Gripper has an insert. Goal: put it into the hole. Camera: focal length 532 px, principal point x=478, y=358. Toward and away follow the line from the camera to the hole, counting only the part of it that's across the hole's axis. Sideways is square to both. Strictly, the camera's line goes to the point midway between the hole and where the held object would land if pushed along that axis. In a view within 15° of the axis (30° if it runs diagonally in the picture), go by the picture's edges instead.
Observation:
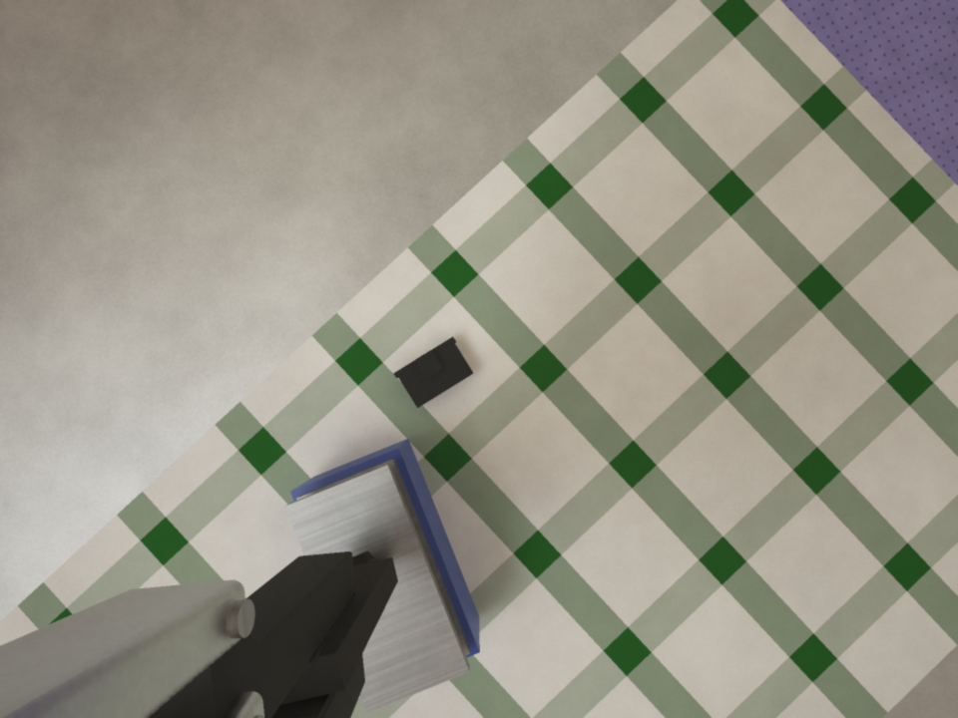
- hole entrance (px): x=359, y=560
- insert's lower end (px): x=369, y=564
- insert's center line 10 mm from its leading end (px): x=360, y=577
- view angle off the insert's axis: 24 degrees
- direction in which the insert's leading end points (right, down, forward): [0.05, 0.02, 1.00]
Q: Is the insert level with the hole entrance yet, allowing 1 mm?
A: yes
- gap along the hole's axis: 0.3 mm
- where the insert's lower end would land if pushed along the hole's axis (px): x=369, y=564
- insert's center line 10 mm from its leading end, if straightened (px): x=362, y=577
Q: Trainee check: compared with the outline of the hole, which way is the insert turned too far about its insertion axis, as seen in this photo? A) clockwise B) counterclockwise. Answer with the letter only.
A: A
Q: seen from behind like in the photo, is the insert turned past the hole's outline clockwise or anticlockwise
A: clockwise
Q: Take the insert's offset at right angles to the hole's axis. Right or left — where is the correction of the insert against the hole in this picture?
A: Left
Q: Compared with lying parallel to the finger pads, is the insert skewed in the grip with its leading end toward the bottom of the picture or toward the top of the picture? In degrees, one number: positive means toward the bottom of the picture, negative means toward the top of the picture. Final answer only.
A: 0
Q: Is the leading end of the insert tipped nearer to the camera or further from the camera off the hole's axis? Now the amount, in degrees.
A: 2 degrees nearer
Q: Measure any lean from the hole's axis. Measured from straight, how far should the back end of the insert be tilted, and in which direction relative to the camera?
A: 2°, toward the camera
